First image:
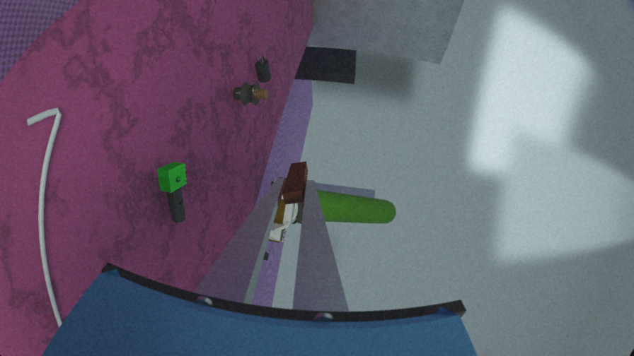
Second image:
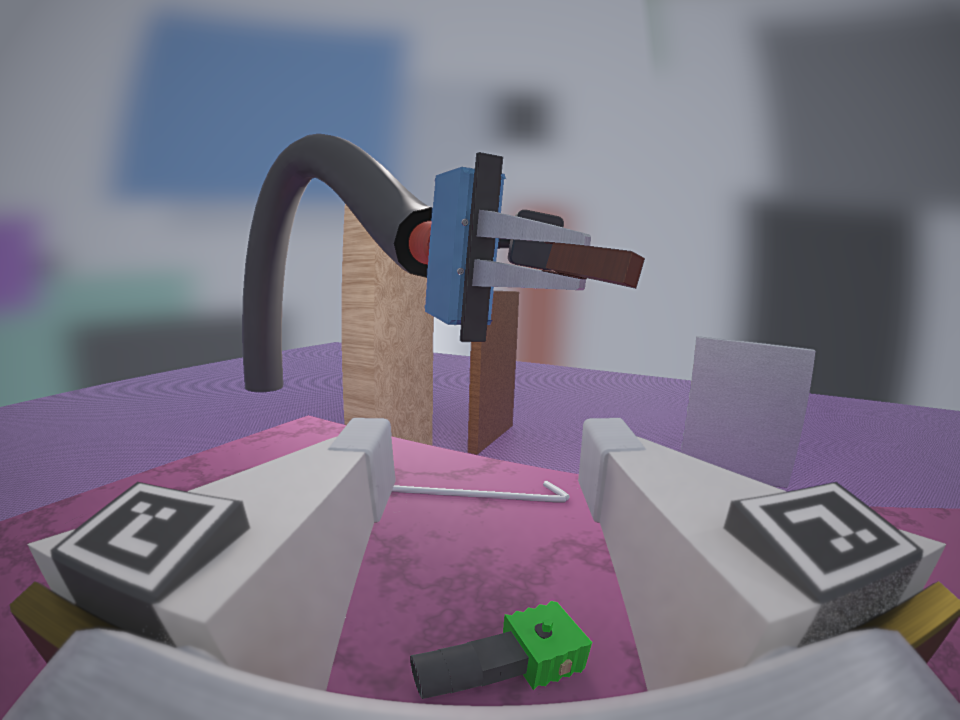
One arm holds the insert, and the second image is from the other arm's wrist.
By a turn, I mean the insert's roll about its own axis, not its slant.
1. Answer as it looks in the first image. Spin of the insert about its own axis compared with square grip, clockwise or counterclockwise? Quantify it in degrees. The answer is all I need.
13° counterclockwise
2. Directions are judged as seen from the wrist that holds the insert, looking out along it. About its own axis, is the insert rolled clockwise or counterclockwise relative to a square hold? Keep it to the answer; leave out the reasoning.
counterclockwise
